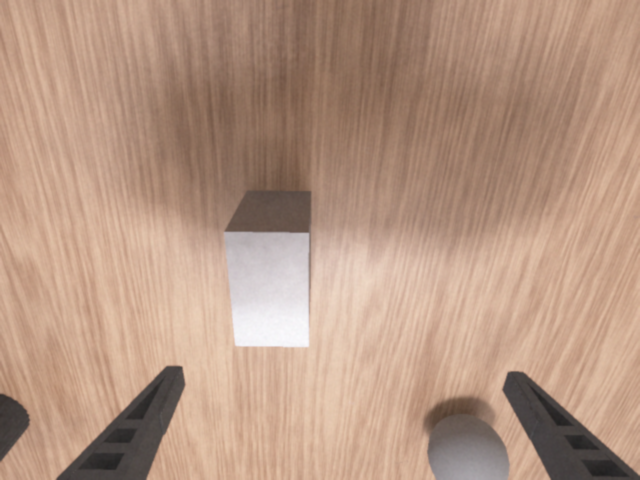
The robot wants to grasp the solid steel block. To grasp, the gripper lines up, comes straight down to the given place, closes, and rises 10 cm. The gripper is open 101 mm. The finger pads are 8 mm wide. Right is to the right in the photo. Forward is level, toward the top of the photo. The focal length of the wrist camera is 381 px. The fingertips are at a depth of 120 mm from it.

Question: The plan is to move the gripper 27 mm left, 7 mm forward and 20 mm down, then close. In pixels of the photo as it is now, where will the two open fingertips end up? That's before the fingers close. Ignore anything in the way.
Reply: (123, 318) and (408, 323)

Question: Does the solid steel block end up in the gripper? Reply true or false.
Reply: false
